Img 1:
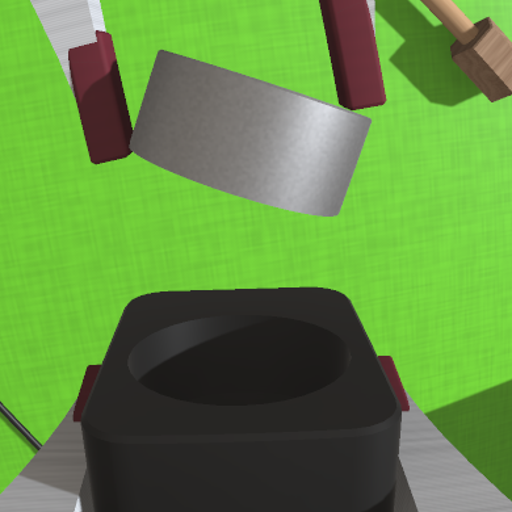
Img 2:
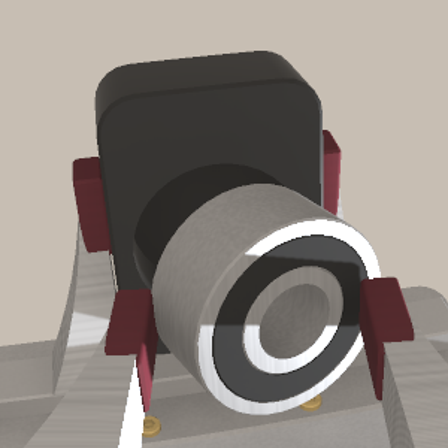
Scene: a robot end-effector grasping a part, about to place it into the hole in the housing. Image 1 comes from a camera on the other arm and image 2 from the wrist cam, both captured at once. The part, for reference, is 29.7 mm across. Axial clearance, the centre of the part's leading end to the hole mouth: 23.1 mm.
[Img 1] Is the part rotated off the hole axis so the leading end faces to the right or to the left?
Left

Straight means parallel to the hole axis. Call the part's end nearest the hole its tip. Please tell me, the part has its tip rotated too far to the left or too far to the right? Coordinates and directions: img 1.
Too far to the left.

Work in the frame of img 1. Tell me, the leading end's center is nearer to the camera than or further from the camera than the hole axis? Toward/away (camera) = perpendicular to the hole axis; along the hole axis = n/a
Further

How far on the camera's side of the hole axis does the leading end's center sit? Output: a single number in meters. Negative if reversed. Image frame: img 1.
-0.0063

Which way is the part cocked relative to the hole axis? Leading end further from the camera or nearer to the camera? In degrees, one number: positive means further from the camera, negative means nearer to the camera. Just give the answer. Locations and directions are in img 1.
-0.8
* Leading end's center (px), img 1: [234, 176]
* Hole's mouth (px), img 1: [239, 353]
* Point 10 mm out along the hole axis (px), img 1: [237, 283]
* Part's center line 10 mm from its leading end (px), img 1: [258, 106]
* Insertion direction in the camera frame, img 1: [0.02, 0.96, 0.29]
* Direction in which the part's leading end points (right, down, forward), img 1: [-0.31, 0.91, 0.26]
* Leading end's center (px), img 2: [244, 280]
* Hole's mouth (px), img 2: [220, 243]
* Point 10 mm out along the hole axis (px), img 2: [230, 272]
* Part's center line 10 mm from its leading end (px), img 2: [281, 311]
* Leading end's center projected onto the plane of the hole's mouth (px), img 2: [218, 211]
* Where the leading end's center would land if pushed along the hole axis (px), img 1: [239, 336]
